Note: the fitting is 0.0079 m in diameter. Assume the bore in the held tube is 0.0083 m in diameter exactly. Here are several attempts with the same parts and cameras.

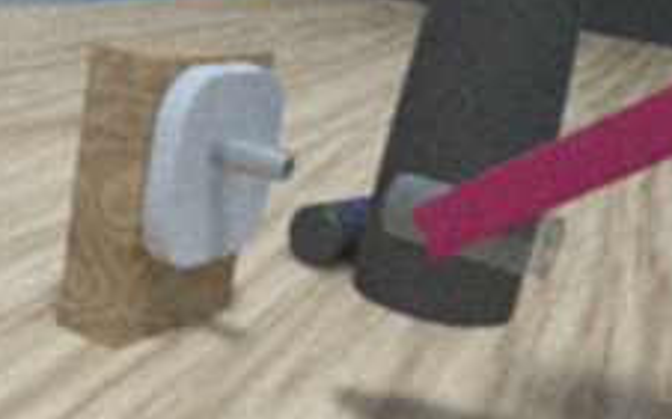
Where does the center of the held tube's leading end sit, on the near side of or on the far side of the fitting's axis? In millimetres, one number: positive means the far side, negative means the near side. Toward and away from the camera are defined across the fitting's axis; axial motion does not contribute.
-8
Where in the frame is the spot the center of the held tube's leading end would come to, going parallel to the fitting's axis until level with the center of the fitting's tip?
(270, 165)

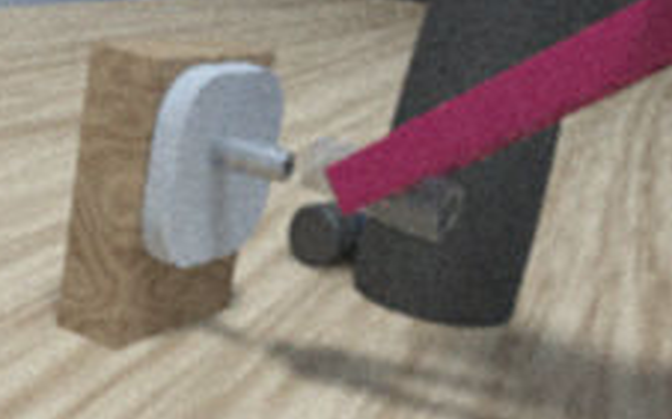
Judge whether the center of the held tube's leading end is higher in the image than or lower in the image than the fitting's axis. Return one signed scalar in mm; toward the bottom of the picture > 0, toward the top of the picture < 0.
-3
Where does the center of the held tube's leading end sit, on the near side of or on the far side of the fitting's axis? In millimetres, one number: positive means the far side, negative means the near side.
2
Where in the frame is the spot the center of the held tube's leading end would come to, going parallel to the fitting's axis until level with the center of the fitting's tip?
(296, 156)

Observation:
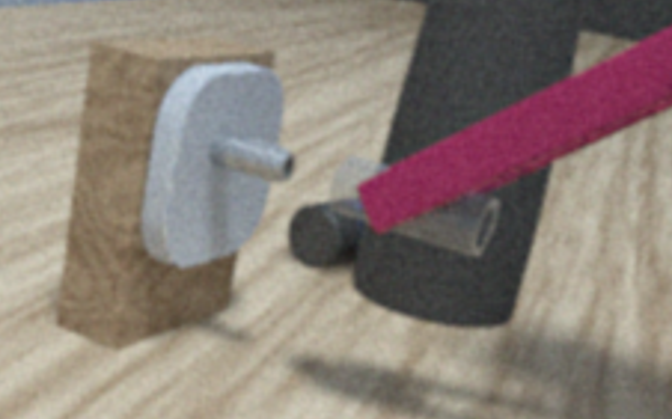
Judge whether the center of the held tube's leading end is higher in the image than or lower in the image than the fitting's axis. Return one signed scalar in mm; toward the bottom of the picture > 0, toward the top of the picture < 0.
0
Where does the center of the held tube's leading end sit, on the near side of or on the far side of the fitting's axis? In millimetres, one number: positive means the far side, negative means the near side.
0
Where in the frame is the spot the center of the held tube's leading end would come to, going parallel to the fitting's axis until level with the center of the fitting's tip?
(288, 167)

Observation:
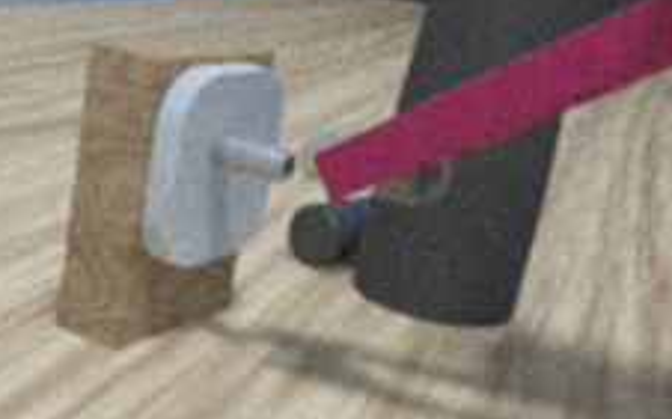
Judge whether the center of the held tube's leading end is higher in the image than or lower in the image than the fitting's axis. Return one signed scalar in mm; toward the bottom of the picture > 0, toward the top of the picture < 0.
-4
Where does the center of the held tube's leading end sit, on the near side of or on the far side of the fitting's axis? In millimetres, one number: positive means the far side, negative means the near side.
8
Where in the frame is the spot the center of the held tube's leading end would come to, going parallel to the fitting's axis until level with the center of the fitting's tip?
(310, 152)

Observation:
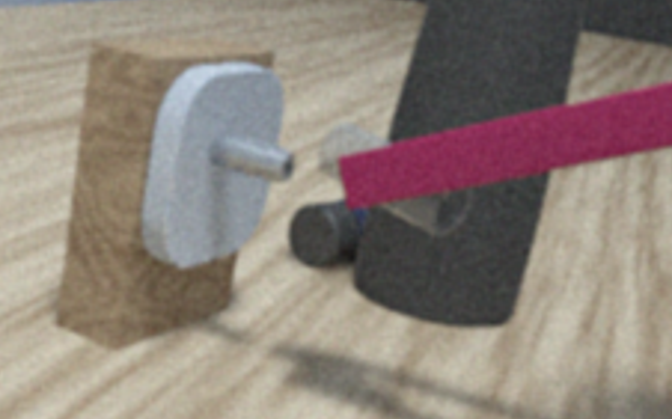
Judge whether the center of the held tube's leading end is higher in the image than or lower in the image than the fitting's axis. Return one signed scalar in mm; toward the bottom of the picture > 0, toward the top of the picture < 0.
-6
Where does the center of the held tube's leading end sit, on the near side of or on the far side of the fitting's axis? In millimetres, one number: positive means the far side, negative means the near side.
1
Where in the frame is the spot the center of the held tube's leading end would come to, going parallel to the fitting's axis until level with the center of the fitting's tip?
(300, 138)

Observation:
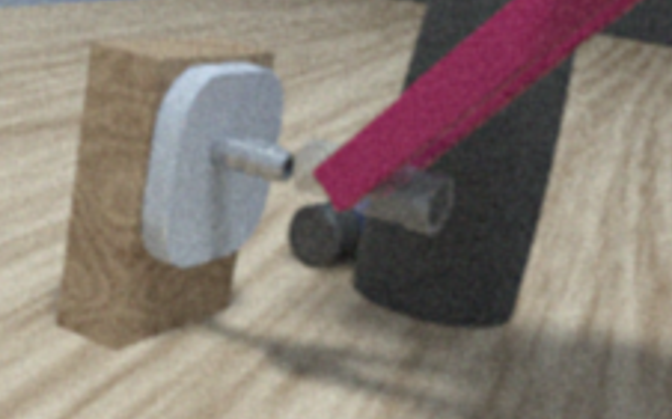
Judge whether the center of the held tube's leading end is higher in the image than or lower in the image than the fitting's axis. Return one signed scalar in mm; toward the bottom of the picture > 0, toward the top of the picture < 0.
-2
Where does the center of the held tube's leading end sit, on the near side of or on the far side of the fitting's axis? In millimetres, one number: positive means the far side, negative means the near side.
2
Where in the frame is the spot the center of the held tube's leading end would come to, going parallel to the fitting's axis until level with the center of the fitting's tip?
(295, 161)

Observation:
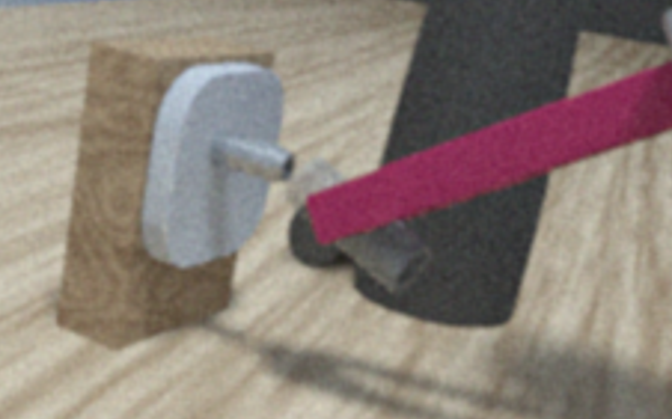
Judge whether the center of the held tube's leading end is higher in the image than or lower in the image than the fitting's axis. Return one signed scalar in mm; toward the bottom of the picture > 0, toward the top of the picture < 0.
1
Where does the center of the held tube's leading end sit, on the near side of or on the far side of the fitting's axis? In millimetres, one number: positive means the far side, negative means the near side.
2
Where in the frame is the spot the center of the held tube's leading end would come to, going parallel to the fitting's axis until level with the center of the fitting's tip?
(290, 175)
